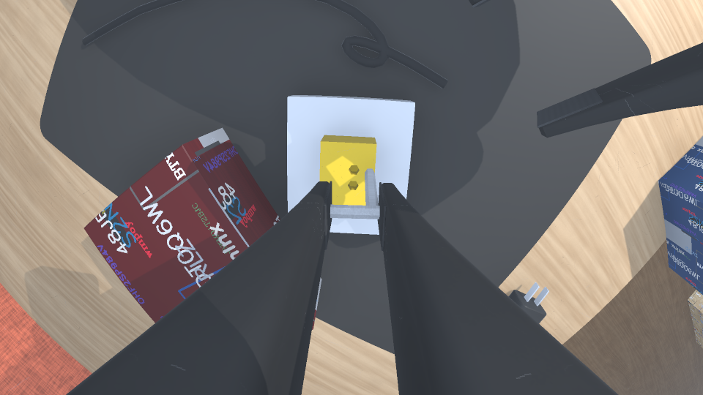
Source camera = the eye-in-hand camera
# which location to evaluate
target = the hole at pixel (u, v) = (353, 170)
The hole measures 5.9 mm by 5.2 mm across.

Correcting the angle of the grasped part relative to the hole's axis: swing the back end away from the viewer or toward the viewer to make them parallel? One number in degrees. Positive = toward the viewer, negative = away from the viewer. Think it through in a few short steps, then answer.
If it were straight, the grasped part would be seen about 16° from end-on
It's seen about 19° from end-on
Its back end leans 19 - 16 = 3° away from the viewer, so its tip points toward the viewer
So: 3
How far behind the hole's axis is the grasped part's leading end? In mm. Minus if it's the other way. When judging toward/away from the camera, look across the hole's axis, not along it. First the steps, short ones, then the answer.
Tip at [369, 172], hole at [353, 170]
Gap along the axis ≈ 2.8 mm
Pushed straight in, it lands at [369, 171]
Its miss has a component of 1.8 px away from the viewer
Scale that way ≈ 1.8 px/mm
Offset = 1.8 / 1.8 = 1.0 mm
So: 1.0
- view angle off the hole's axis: 15 deg
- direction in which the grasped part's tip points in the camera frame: [0.02, -0.40, 0.92]
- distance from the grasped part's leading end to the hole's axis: 8.3 mm
